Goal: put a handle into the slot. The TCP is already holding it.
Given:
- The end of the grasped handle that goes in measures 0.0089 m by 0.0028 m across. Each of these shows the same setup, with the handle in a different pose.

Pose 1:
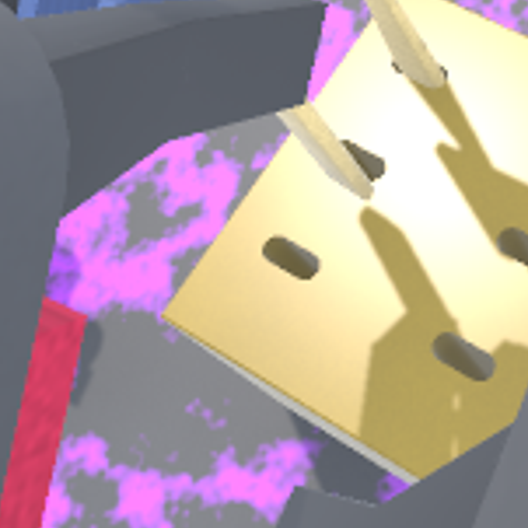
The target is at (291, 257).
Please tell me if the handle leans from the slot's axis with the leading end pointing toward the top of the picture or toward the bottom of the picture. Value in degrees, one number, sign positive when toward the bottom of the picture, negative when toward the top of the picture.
0

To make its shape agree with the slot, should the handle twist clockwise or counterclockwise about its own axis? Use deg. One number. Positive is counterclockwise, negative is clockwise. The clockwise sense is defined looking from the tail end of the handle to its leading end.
+4

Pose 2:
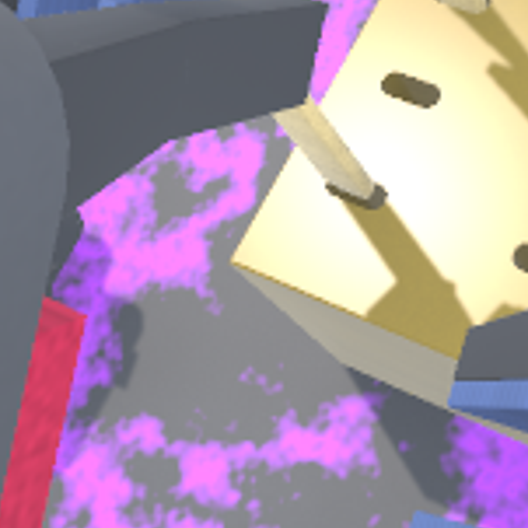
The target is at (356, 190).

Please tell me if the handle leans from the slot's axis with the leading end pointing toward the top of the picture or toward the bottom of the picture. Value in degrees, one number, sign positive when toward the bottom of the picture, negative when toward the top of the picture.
0

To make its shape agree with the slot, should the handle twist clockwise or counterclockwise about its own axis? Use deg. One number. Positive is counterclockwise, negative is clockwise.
0

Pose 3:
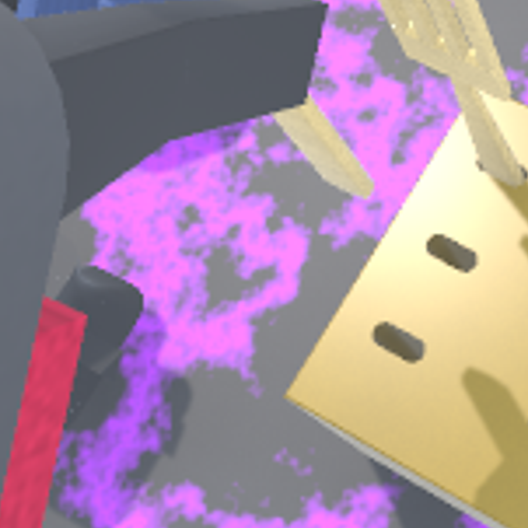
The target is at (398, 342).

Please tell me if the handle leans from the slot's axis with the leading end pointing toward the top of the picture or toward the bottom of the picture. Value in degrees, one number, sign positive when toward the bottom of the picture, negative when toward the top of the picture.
+2

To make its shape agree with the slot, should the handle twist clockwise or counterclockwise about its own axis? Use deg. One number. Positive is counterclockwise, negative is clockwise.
-5
